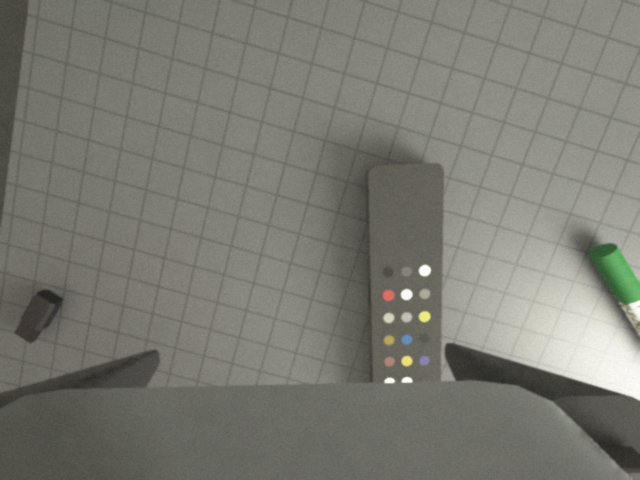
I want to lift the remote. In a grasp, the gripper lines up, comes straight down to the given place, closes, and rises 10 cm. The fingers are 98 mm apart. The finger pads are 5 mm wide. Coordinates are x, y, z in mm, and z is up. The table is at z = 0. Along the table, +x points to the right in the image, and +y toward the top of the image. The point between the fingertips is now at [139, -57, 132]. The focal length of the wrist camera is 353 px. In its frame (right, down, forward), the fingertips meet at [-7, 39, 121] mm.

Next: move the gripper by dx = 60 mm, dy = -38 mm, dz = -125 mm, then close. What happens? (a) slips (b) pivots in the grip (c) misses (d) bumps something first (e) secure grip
e
